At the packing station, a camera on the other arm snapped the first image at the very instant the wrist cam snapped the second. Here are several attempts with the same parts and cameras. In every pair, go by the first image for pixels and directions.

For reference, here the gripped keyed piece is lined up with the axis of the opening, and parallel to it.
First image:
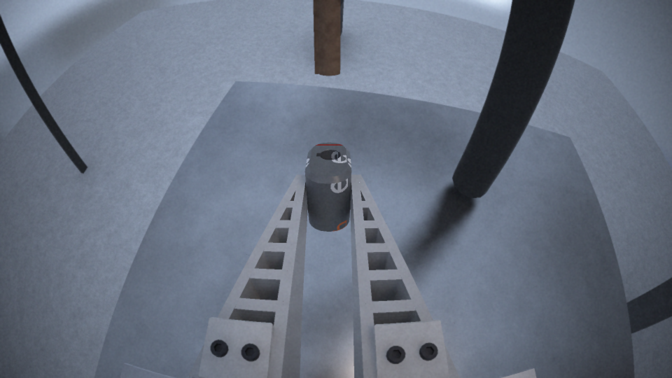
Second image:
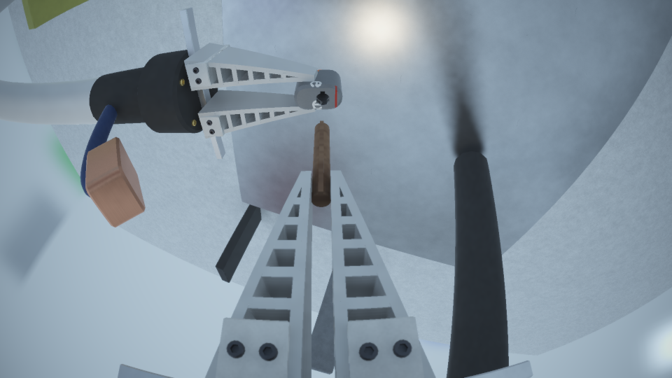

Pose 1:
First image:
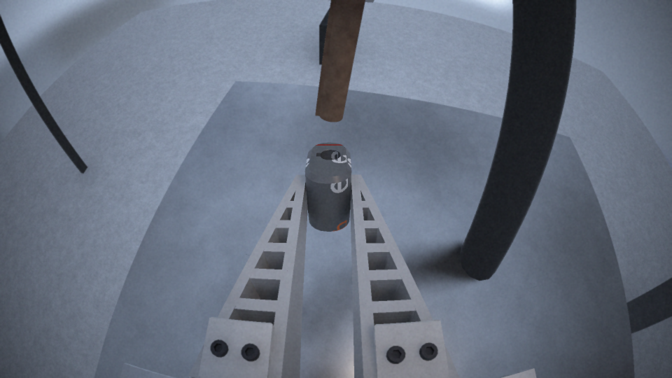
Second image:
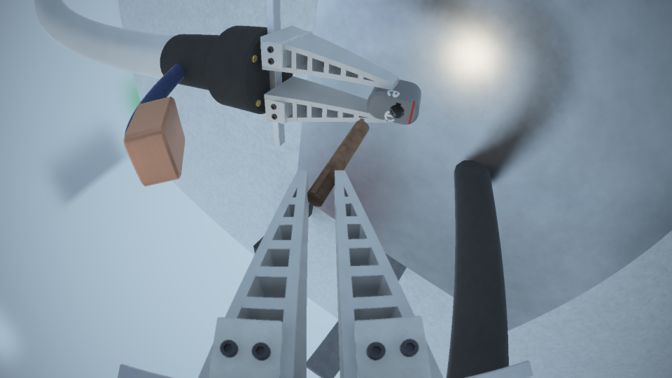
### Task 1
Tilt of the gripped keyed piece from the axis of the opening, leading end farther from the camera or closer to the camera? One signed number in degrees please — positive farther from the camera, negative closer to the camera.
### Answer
+8
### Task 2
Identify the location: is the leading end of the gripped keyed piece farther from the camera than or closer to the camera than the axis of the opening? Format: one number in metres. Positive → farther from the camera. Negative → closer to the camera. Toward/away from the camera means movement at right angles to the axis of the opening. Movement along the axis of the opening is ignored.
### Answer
-0.0155
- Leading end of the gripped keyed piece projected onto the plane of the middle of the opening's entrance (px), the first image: (331, 174)

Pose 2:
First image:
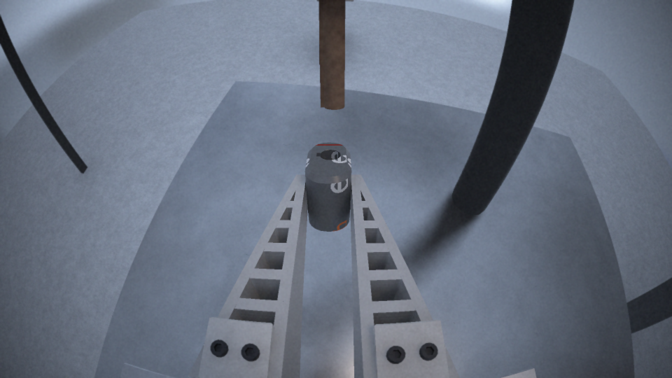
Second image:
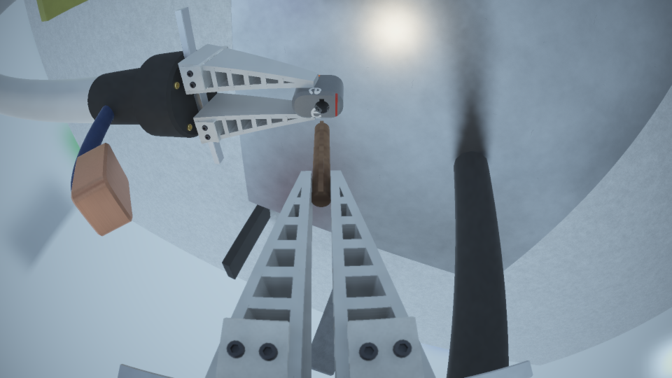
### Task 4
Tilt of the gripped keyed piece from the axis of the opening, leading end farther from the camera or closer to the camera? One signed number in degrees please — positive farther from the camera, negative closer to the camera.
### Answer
-3
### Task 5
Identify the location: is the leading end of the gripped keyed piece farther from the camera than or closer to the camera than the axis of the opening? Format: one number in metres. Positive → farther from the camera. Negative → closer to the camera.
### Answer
+0.0014
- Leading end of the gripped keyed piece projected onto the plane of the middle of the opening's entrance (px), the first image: (334, 152)
